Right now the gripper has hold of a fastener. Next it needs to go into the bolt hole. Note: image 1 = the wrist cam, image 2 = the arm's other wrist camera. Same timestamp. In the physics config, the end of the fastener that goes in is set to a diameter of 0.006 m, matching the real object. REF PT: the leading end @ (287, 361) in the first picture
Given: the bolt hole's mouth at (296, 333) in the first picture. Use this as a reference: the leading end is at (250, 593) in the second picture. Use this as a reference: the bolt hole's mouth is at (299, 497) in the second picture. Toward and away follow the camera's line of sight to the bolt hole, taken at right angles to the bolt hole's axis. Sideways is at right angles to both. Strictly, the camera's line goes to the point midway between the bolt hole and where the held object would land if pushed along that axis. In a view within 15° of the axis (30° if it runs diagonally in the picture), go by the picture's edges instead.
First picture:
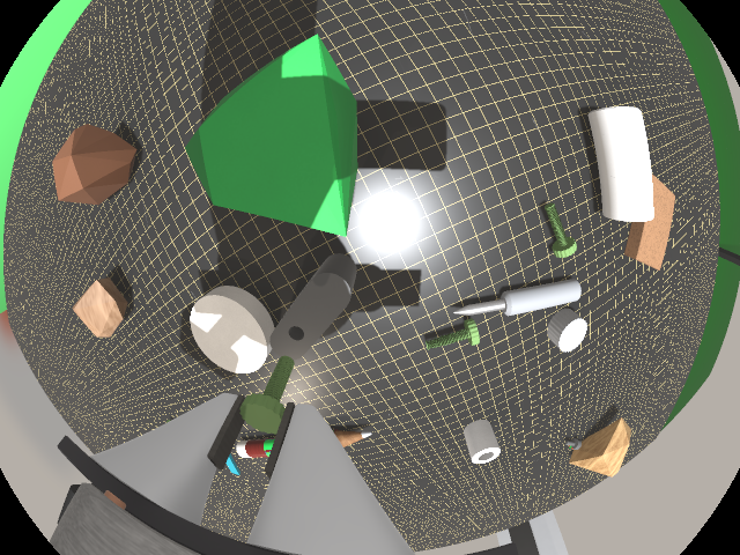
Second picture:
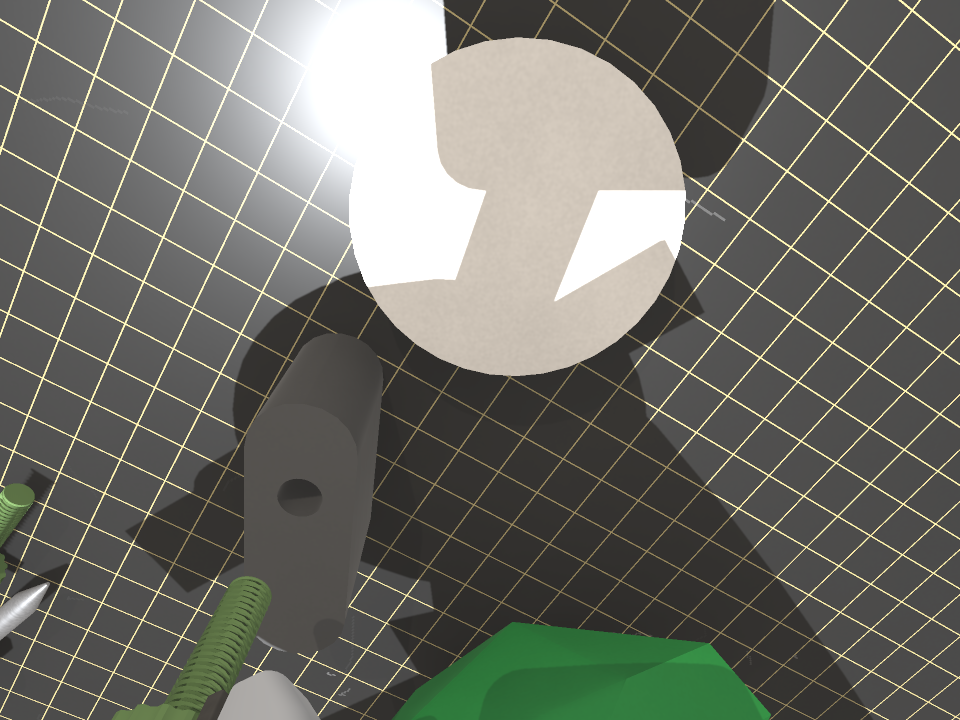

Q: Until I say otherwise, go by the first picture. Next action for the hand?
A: Move the fastener 1.7 mm to the left and 1.1 mm away from the viewer. Then slide it straight in.
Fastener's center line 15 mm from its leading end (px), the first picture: (274, 390)
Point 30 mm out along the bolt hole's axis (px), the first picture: (273, 378)
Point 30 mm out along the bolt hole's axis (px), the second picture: (236, 646)
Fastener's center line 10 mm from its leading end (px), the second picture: (221, 651)
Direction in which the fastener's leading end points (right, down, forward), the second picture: [0.02, -0.37, 0.93]
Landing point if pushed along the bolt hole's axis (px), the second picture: (290, 503)
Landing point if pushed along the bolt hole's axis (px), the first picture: (300, 333)
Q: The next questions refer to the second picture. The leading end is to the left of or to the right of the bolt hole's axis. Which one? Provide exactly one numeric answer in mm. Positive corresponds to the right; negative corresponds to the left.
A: -1.0
